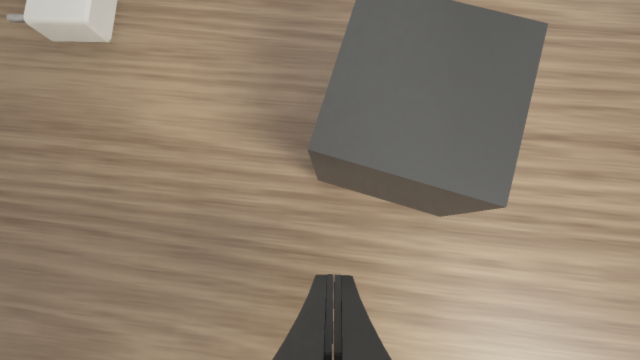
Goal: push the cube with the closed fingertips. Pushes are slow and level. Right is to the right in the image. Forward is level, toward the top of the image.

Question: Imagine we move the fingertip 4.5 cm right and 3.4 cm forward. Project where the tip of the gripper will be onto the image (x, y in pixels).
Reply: (466, 175)

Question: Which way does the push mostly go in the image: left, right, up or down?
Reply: right

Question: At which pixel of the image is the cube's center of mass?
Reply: (408, 118)

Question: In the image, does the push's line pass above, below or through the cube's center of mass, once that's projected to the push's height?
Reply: Below it

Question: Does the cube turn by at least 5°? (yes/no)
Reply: yes
